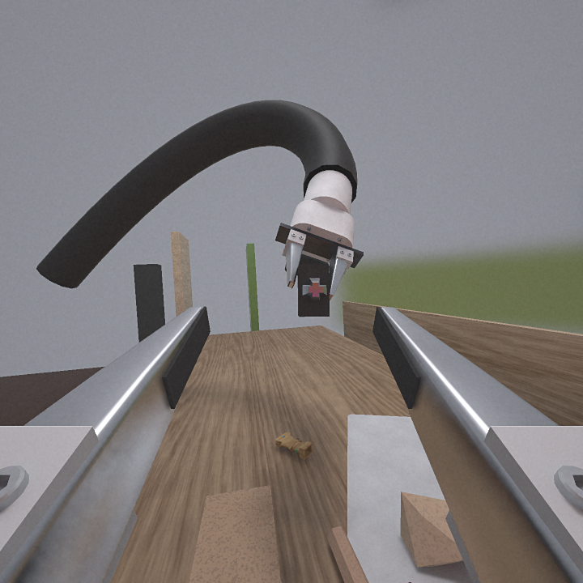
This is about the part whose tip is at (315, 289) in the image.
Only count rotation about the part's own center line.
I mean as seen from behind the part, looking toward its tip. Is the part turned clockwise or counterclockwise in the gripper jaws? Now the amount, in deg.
19° clockwise
